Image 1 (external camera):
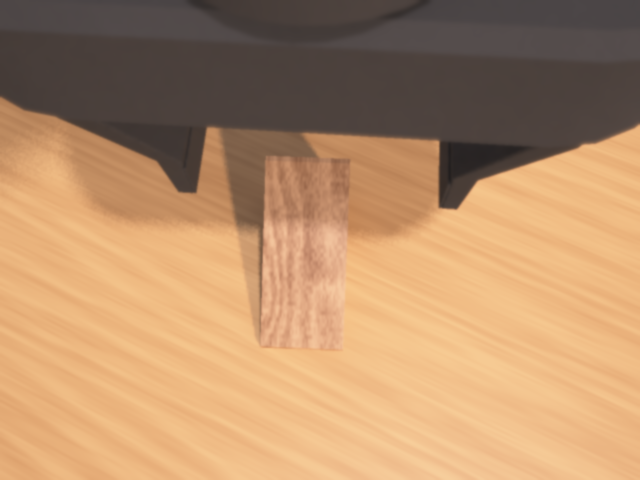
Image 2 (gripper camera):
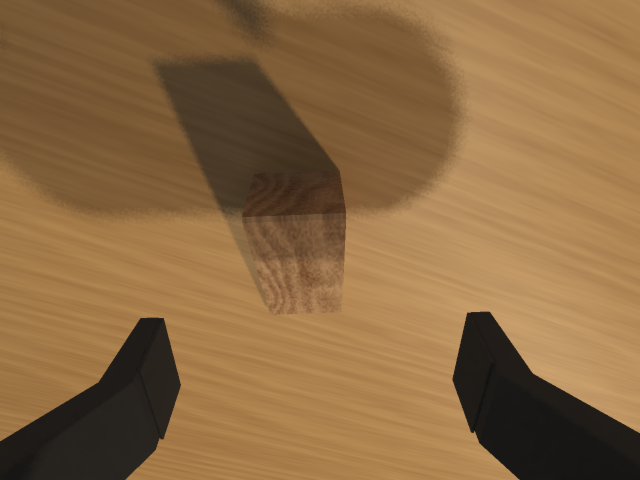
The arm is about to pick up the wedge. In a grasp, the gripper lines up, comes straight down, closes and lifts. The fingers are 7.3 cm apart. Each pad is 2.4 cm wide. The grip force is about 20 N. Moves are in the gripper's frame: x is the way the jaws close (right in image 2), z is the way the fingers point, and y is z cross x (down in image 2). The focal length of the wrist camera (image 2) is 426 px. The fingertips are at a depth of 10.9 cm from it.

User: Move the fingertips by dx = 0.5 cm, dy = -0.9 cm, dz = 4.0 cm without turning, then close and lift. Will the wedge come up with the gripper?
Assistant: Yes.

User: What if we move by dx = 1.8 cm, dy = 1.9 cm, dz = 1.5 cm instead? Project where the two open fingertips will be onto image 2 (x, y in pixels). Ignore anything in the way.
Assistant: [256, 361] and [492, 357]

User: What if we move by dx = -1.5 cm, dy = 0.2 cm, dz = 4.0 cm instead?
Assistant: [164, 269] and [380, 266]

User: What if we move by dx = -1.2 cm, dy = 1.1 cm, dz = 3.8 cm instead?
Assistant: [174, 293] and [385, 289]

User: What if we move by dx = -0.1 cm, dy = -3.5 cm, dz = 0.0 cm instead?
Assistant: [136, 236] and [478, 230]

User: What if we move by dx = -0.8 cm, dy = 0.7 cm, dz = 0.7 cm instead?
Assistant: [157, 351] and [420, 346]

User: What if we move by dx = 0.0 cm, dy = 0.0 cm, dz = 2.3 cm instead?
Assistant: [194, 295] and [436, 291]
